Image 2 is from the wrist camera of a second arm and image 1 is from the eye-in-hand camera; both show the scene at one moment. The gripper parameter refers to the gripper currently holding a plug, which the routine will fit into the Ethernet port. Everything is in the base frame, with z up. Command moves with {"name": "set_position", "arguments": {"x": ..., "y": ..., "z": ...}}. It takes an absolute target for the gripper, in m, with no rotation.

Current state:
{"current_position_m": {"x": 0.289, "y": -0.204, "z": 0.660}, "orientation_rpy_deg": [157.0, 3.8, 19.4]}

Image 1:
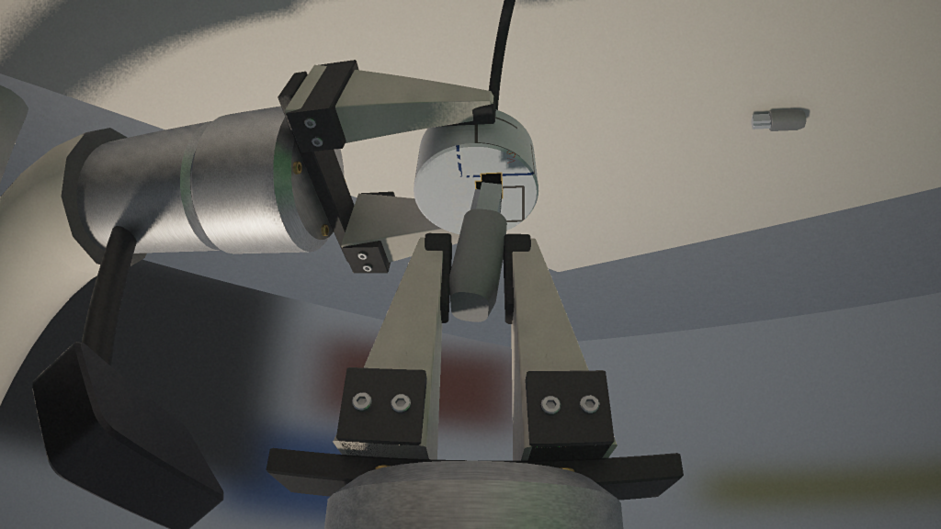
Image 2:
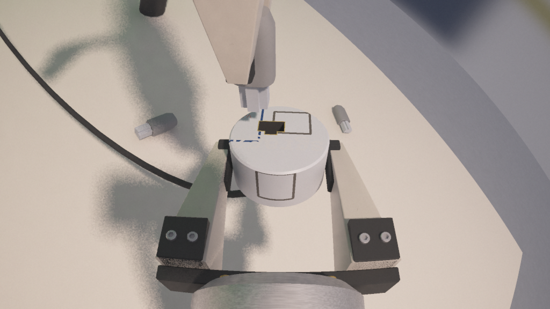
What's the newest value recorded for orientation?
[157.0, 3.8, 19.4]
